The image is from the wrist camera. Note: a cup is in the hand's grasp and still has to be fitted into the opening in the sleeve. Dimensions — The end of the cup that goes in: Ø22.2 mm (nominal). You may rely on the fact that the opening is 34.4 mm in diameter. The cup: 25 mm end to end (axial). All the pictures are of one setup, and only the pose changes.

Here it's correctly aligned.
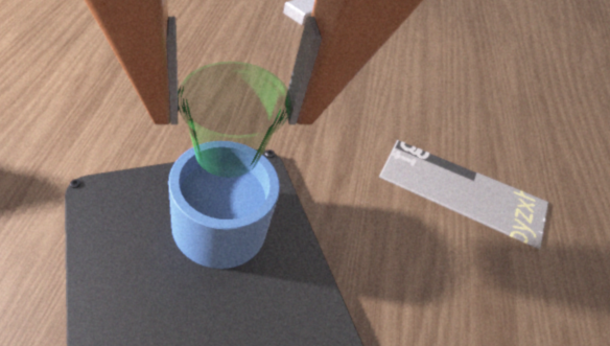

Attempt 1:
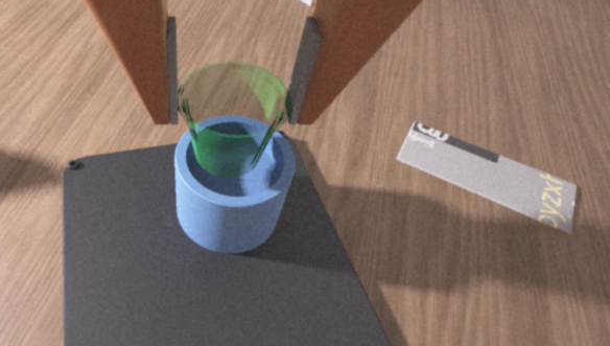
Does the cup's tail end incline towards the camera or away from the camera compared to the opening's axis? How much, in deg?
0°
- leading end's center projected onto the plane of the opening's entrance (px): (226, 156)
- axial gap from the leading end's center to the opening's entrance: 2 mm

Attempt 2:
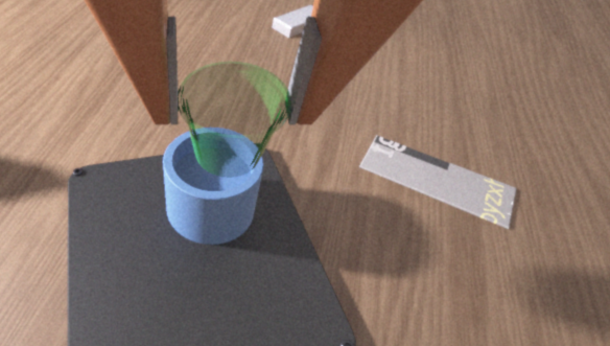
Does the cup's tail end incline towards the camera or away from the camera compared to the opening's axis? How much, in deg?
towards, 4°
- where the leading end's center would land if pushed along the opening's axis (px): (223, 193)
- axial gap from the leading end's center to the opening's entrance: 22 mm

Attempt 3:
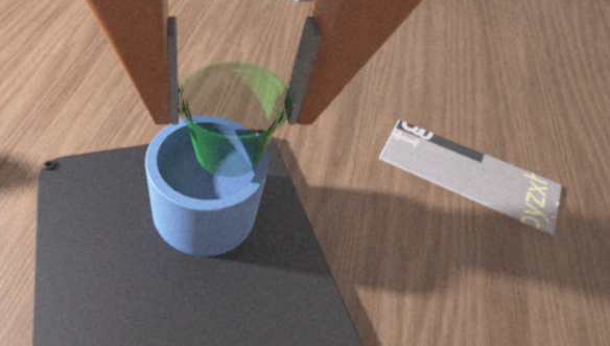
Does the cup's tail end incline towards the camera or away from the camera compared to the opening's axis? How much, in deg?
0°
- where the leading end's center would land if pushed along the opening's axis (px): (228, 152)
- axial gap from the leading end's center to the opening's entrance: 0 mm
